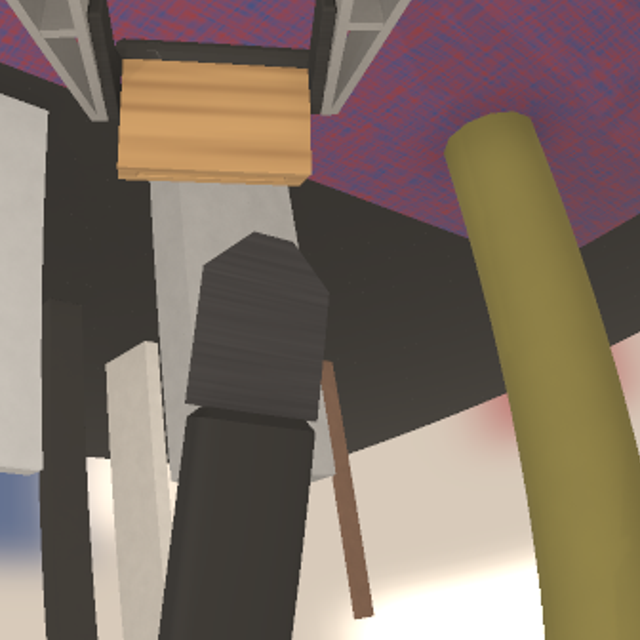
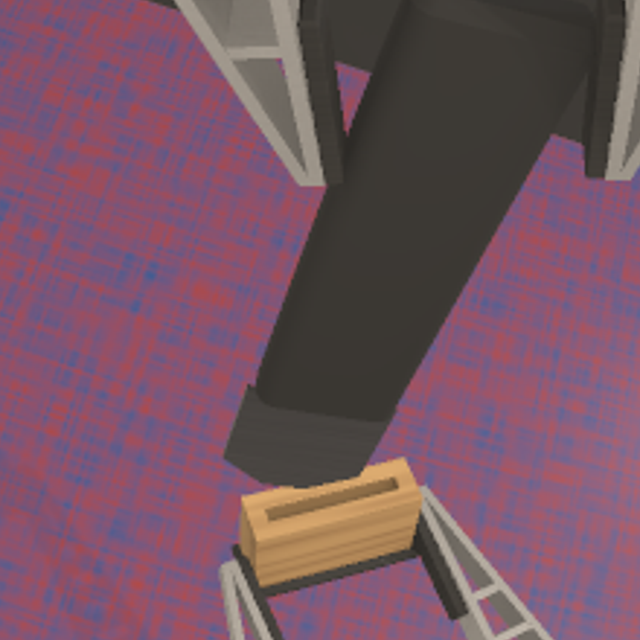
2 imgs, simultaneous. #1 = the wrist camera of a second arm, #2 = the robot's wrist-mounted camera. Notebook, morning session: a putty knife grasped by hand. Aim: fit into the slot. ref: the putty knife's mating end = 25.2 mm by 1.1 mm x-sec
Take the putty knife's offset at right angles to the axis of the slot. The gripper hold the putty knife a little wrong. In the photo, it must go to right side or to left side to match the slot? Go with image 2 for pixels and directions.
Right side

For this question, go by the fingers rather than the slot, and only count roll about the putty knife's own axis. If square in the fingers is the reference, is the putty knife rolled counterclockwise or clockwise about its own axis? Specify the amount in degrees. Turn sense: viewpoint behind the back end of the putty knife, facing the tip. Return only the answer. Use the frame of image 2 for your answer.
counterclockwise, 2°

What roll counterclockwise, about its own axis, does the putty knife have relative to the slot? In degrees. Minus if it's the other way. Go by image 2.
-19

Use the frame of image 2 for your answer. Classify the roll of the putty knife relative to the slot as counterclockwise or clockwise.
clockwise

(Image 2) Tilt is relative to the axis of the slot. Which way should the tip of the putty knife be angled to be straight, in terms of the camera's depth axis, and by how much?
Toward the camera, 4°

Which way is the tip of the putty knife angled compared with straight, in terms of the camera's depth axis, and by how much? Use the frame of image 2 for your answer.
Away from the camera, 4°

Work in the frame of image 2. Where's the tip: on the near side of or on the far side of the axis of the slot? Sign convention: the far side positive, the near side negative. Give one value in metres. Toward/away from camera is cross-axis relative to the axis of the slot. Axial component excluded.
-0.0052

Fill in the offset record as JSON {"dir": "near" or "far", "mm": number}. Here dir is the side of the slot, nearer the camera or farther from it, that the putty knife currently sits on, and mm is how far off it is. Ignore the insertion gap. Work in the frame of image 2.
{"dir": "near", "mm": 5.2}
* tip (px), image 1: [273, 236]
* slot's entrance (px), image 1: [212, 177]
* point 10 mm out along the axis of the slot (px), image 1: [211, 231]
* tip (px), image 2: [282, 485]
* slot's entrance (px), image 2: [332, 498]
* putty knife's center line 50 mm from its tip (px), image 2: [350, 337]
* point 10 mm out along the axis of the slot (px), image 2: [336, 470]
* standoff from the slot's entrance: 0.0108 m
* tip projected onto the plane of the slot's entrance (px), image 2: [280, 514]
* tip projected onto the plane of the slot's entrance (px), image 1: [273, 178]

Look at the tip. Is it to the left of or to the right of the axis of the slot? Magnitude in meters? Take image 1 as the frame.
right, 0.0110 m

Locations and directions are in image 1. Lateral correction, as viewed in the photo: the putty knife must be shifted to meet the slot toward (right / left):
Left

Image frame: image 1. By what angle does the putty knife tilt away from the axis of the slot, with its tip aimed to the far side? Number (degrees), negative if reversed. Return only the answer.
+9

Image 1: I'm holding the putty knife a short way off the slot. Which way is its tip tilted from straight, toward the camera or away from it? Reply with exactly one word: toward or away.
away
